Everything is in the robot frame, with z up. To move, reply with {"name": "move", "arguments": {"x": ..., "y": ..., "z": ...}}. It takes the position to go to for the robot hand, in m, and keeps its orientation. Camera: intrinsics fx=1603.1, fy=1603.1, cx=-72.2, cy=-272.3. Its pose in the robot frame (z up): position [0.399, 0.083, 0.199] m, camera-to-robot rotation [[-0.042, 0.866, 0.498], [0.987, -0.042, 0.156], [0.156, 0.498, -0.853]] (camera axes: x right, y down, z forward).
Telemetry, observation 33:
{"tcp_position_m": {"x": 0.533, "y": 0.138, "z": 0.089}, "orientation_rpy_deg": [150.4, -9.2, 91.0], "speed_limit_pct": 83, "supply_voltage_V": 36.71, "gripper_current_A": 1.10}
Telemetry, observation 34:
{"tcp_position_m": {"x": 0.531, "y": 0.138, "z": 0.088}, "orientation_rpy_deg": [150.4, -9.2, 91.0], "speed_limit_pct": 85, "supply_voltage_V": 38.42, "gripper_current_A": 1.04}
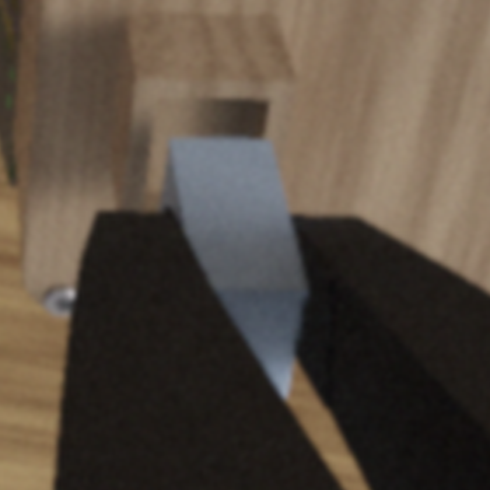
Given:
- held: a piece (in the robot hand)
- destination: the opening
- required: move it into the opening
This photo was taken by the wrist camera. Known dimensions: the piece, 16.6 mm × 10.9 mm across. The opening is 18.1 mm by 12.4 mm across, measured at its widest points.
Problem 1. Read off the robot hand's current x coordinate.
0.531 m
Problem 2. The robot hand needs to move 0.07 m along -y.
{"name": "move", "arguments": {"x": 0.531, "y": 0.068, "z": 0.088}}
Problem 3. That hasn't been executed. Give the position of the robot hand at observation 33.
{"x": 0.533, "y": 0.138, "z": 0.089}
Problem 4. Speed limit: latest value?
85%
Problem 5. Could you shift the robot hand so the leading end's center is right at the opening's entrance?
{"name": "move", "arguments": {"x": 0.531, "y": 0.139, "z": 0.084}}
